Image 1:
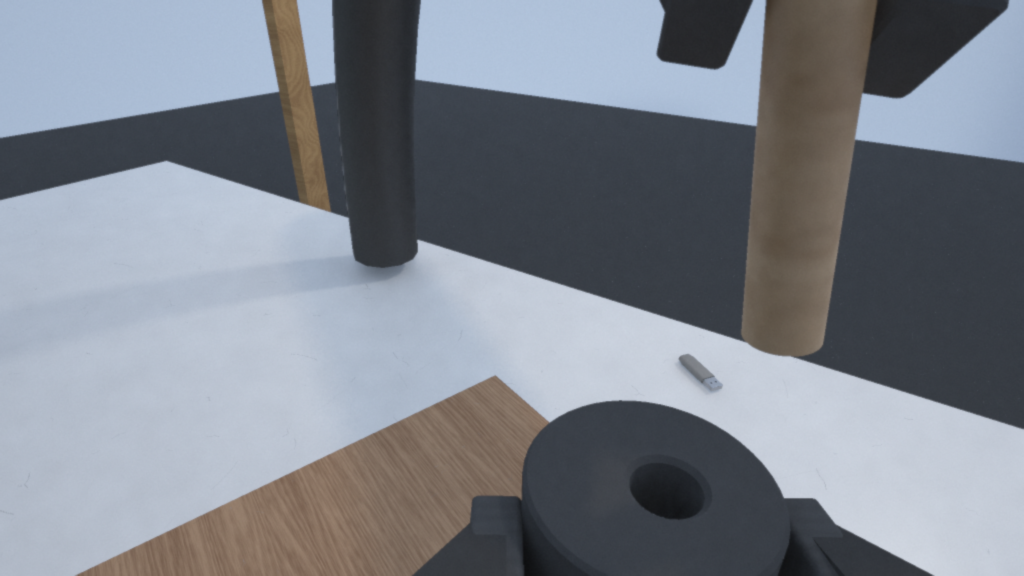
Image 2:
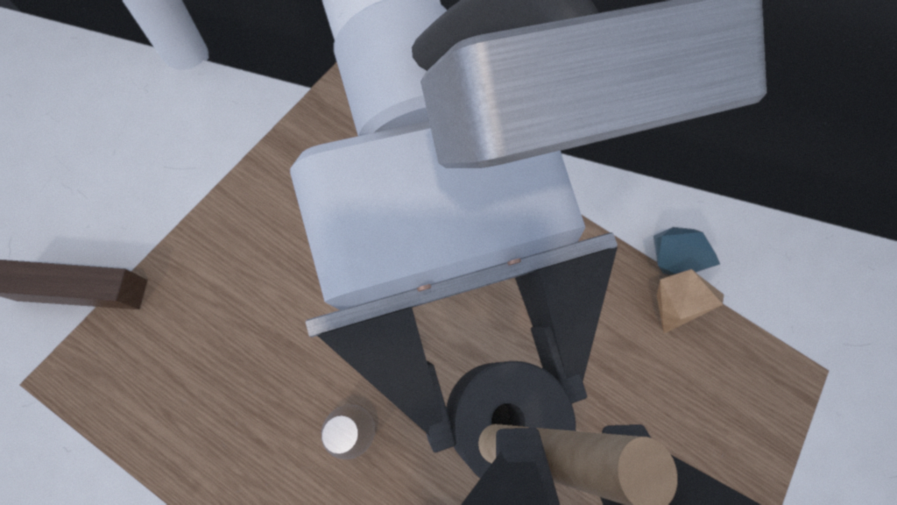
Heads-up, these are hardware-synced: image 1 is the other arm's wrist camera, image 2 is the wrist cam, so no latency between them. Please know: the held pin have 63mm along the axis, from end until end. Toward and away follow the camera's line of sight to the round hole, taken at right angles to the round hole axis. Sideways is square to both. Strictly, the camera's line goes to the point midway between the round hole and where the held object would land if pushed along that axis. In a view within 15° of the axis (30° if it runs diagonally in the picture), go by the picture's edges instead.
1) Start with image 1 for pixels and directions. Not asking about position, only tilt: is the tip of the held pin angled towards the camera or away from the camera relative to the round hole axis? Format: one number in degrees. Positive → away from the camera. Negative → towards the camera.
5
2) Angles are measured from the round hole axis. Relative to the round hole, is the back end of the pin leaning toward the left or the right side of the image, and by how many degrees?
Toward the left side, 7 degrees
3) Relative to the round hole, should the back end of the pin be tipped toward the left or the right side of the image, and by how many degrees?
Toward the right side, 7 degrees
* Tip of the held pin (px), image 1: (781, 335)
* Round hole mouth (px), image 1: (667, 485)
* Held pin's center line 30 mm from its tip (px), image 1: (807, 106)
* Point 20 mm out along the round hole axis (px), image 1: (687, 382)
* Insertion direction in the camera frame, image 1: [-0.01, 0.90, 0.43]
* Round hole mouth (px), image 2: (509, 421)
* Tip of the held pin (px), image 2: (496, 443)
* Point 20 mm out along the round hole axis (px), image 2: (526, 428)
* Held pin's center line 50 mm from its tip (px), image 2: (598, 463)
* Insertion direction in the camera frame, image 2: [-0.12, 0.25, 0.96]
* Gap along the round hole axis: 28.3 mm
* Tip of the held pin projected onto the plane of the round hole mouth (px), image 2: (477, 431)
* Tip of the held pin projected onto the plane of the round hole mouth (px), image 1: (738, 488)
